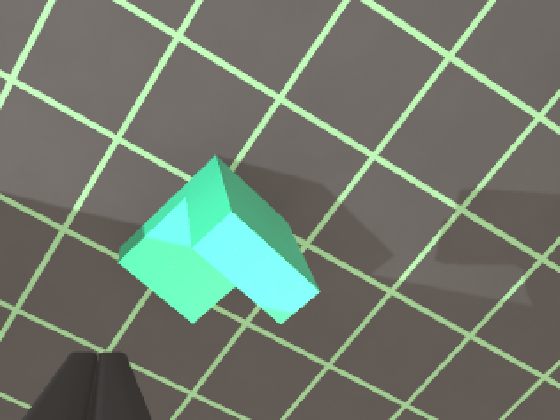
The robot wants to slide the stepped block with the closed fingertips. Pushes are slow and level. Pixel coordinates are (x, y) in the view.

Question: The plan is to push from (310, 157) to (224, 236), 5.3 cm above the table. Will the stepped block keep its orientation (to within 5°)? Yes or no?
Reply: No
